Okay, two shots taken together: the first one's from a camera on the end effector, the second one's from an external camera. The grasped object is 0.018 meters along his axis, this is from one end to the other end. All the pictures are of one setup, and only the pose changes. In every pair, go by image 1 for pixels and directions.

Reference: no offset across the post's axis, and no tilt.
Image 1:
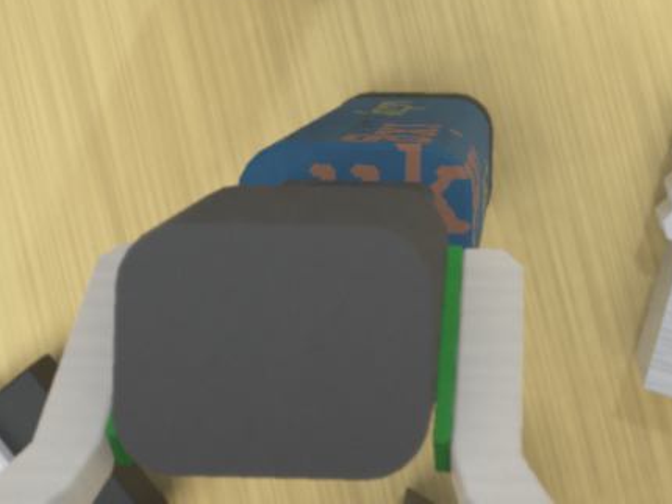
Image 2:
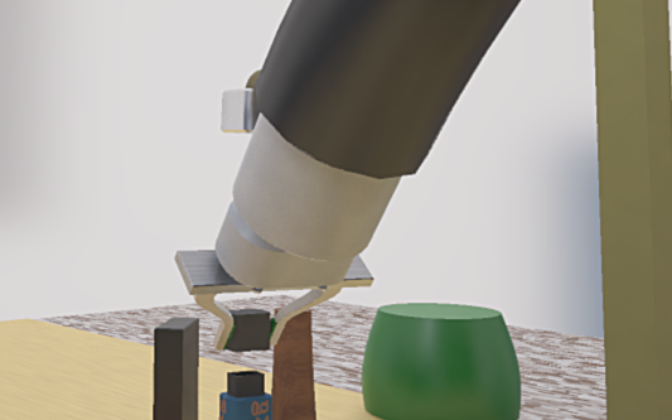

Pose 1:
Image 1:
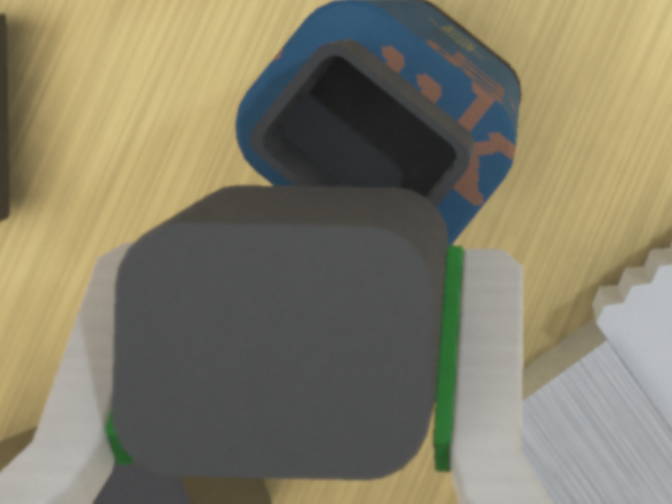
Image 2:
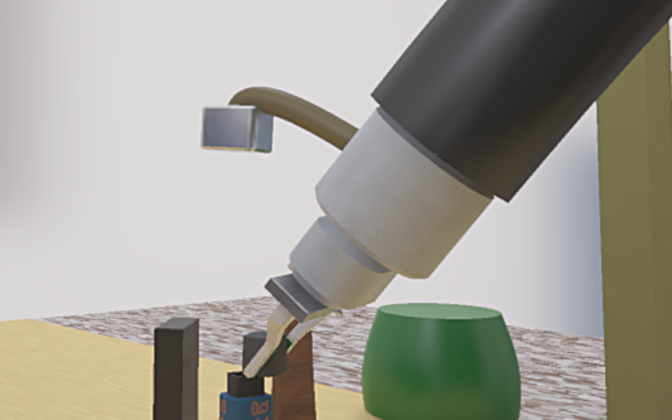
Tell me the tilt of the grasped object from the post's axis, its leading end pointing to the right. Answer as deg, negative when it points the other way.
0
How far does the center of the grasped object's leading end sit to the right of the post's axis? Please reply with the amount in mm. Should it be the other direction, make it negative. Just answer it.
-3.3
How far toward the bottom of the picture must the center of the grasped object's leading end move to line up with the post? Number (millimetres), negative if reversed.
-11.4
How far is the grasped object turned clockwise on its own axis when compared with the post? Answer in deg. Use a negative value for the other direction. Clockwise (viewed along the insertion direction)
-38
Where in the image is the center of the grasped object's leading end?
(316, 290)
